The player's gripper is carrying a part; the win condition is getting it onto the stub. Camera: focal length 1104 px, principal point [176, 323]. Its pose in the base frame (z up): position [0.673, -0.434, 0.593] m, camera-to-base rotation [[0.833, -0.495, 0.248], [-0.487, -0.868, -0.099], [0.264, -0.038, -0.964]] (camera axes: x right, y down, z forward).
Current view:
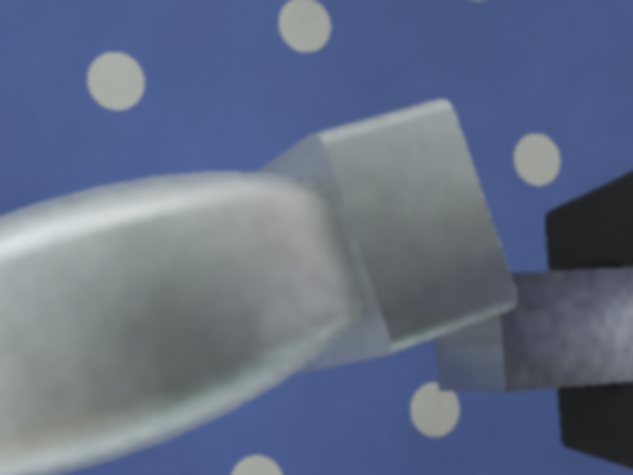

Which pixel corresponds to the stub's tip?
[466, 334]

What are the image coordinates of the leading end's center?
[428, 223]

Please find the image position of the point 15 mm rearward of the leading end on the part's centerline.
[224, 288]

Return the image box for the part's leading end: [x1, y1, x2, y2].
[346, 92, 525, 333]

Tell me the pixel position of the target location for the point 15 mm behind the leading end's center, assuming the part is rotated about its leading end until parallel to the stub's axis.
[212, 228]

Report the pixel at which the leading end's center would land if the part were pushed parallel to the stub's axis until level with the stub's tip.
[451, 222]

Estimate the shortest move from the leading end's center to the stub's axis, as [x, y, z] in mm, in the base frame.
[-3.2, -6.6, 0.8]

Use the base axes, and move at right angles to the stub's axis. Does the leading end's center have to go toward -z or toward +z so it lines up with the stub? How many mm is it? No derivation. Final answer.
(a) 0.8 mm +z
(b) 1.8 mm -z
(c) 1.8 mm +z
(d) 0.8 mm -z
a

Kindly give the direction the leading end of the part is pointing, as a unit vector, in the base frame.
[0.97, -0.21, -0.09]

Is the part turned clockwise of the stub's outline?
No.

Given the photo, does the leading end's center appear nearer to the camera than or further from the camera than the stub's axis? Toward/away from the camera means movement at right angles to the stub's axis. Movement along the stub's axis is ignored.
Further

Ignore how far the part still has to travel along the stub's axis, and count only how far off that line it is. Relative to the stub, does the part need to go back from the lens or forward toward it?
Forward toward the lens, 1.2 mm.

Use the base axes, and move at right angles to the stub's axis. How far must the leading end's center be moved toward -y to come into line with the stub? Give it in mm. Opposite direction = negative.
6.6

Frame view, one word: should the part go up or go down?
down

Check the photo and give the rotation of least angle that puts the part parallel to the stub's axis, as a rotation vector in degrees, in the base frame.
[-1, 0, -14]

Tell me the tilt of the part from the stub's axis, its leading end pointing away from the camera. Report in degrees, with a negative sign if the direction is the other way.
1

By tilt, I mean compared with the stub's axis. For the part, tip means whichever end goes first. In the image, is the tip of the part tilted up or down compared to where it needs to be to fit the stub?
up

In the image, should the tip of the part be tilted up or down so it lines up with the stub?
down

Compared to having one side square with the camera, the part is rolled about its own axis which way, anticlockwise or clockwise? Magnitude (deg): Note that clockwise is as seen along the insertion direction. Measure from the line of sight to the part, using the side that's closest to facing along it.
2° anticlockwise
